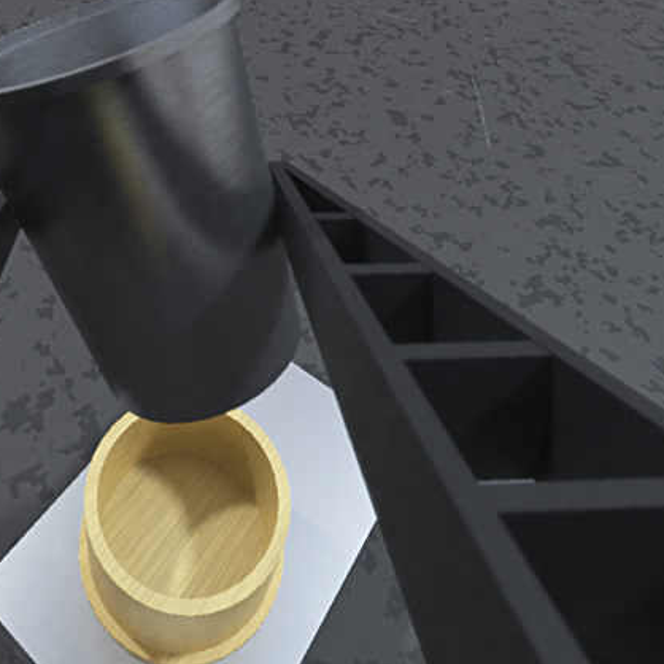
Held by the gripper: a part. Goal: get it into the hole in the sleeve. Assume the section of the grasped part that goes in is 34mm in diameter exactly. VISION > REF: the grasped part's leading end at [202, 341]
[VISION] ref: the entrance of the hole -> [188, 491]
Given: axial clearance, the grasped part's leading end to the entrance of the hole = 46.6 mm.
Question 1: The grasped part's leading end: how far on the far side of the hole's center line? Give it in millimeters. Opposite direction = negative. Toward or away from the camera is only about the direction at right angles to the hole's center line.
4.5
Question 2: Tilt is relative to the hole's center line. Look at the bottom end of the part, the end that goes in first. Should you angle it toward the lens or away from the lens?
away
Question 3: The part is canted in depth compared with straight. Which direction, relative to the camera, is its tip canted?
Toward the camera
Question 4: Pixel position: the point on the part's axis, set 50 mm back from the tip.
[104, 72]
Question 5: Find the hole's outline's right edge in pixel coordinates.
[278, 506]
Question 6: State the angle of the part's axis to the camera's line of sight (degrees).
52°
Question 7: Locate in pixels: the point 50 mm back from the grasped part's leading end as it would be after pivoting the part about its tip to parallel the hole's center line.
[231, 110]
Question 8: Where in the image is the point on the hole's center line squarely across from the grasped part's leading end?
[204, 366]
